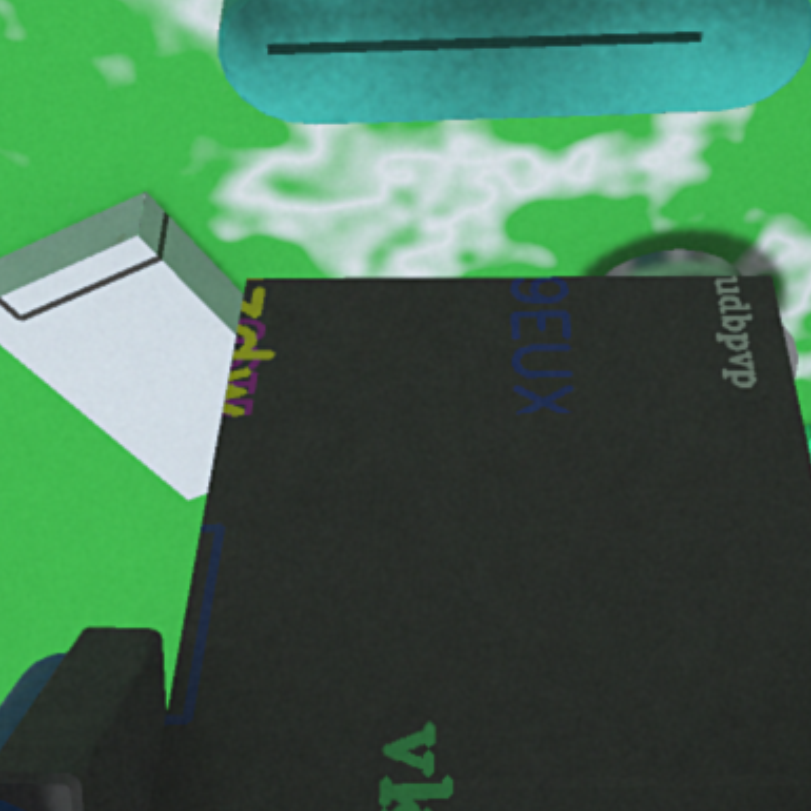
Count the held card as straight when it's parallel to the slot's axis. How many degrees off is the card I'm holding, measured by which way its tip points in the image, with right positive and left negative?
3°
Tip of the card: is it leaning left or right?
Right.
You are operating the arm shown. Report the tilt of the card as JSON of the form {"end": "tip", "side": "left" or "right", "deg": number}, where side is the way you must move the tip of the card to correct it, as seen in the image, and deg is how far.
{"end": "tip", "side": "left", "deg": 3}
